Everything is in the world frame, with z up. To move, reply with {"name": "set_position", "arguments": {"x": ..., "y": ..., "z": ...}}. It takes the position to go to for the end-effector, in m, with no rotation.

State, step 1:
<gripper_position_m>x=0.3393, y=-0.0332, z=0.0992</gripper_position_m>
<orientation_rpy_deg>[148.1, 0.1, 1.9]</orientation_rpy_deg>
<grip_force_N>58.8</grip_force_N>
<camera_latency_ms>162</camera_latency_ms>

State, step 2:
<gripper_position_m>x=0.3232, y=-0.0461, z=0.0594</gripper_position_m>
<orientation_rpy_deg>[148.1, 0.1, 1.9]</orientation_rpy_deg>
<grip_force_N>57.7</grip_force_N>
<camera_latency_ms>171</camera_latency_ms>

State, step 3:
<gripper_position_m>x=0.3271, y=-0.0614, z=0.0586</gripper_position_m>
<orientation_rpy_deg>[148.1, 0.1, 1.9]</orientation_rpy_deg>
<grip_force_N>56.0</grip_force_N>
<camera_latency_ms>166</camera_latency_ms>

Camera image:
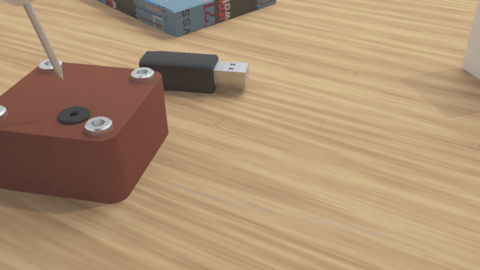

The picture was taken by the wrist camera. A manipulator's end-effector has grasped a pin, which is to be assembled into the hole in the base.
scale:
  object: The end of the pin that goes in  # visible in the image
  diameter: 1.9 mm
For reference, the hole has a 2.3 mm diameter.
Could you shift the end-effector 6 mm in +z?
{"name": "set_position", "arguments": {"x": 0.3271, "y": -0.0614, "z": 0.0646}}
